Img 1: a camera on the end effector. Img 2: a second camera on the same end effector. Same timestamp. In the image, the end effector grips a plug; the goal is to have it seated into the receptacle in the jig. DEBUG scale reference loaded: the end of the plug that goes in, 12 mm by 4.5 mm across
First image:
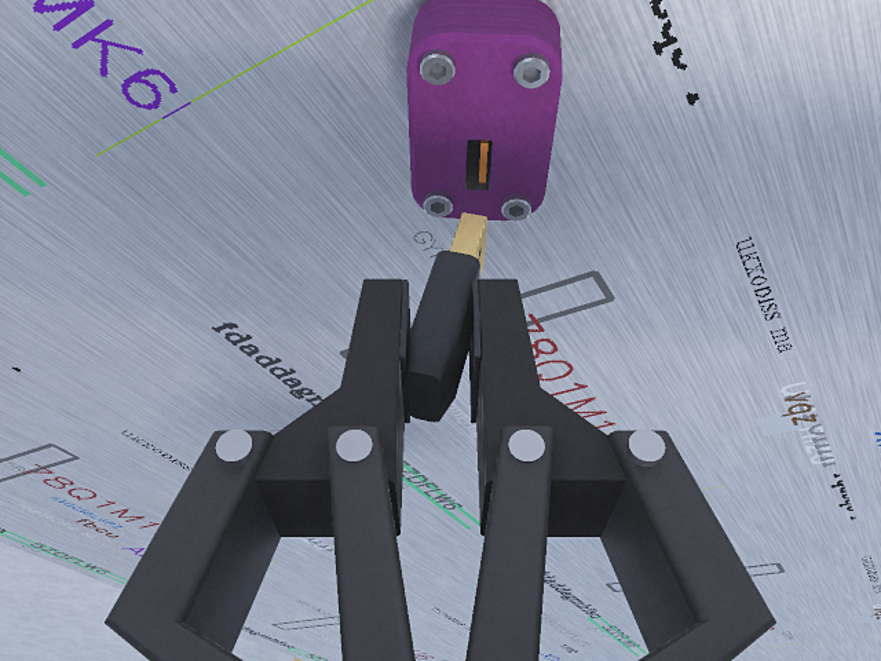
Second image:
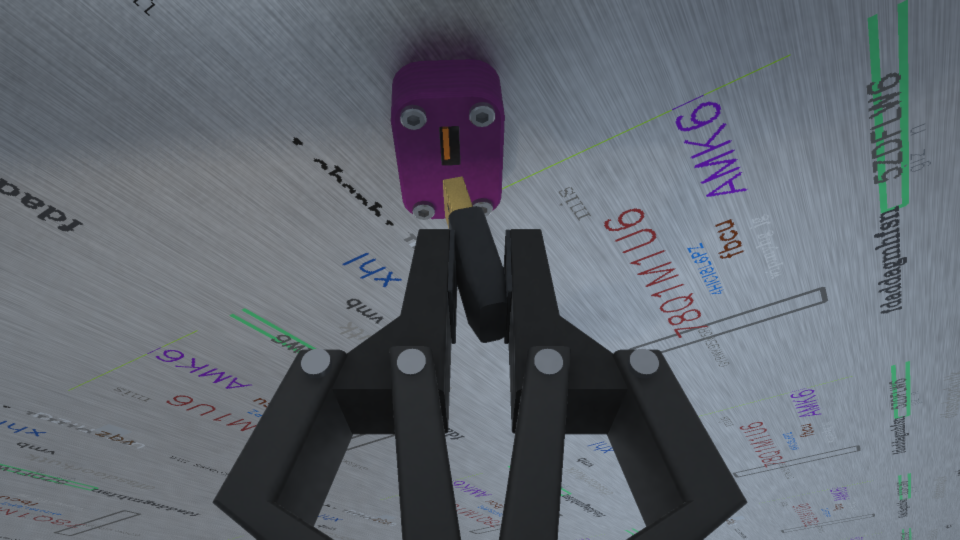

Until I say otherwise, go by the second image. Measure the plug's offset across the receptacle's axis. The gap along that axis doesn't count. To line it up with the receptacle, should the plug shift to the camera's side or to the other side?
the other side

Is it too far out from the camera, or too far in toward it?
Too far in toward the camera, 1.1 mm.

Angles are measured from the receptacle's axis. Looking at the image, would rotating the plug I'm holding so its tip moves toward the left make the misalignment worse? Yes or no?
Yes
